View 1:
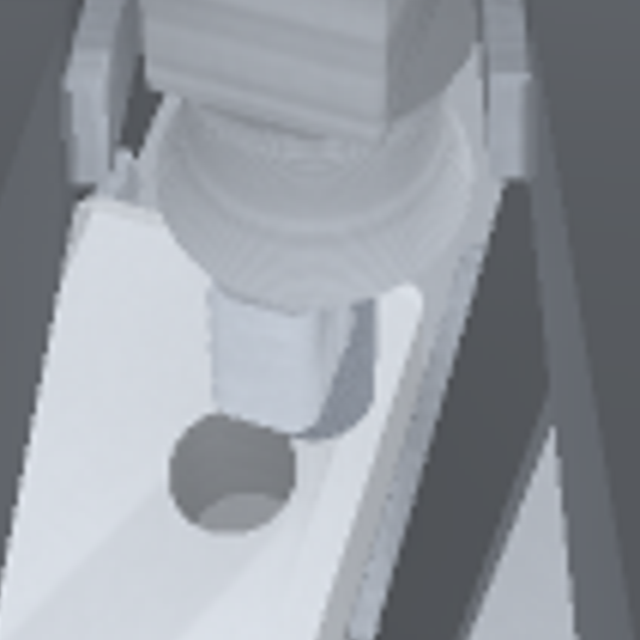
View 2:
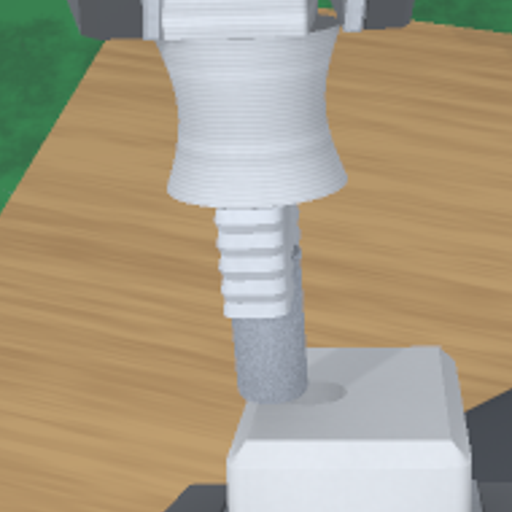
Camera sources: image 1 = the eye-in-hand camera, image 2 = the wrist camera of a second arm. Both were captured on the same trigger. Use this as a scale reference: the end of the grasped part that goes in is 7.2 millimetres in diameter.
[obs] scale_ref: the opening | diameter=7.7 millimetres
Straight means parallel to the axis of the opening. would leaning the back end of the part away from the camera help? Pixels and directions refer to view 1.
no

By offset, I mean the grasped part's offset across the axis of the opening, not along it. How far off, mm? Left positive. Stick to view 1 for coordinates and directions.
-6 mm

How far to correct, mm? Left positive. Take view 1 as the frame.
6 mm

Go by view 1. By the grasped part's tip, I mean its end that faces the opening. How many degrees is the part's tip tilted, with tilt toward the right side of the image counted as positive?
-4°

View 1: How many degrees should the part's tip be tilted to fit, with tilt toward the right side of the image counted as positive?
4°

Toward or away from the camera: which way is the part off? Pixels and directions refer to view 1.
Away from the camera

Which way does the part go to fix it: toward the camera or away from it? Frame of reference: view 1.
Toward the camera, 3 mm.
